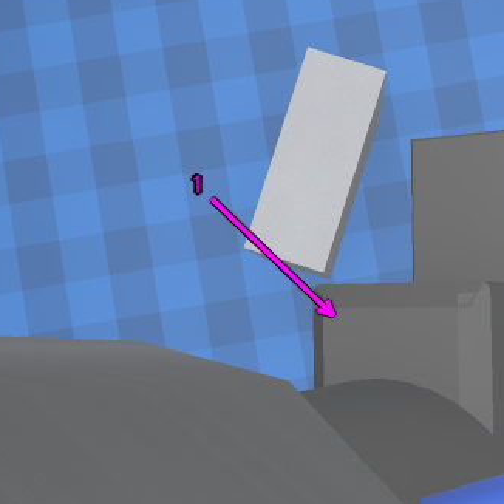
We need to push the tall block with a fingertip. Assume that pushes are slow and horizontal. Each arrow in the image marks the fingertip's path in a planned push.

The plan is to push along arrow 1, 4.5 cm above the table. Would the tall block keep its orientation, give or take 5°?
No
